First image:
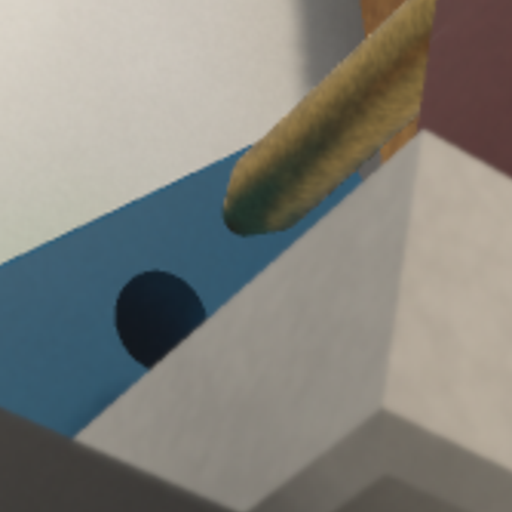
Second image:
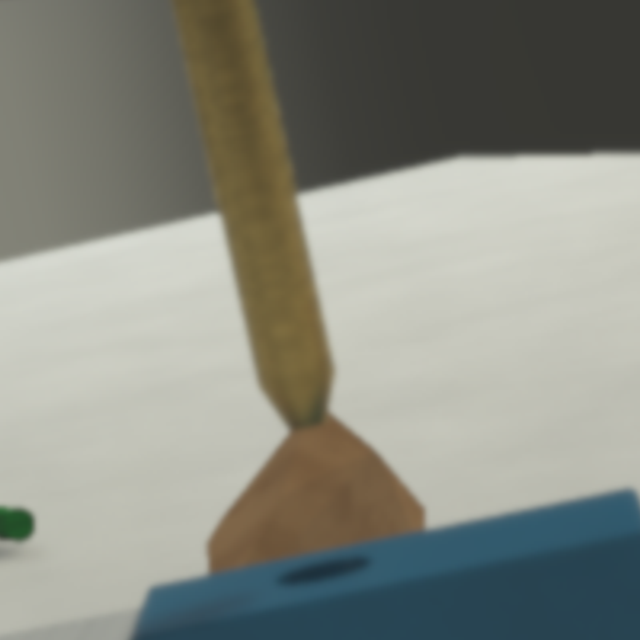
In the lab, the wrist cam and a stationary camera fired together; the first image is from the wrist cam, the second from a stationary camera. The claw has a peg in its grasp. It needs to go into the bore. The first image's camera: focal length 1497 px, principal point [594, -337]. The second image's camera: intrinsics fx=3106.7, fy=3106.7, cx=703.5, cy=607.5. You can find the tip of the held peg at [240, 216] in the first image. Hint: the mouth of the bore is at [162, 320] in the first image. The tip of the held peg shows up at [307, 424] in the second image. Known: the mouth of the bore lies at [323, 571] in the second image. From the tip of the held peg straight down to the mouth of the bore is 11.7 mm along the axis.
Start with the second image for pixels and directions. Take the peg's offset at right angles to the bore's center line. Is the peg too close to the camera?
No.

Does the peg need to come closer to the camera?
Yes.
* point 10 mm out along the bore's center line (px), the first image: [232, 257]
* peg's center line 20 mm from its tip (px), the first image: [395, 73]
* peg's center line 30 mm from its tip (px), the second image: [225, 55]
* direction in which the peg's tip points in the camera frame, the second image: [0.19, 0.96, 0.22]
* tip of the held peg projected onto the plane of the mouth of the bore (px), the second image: [338, 563]
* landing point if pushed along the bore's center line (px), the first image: [160, 290]

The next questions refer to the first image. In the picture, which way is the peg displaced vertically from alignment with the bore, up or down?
Up
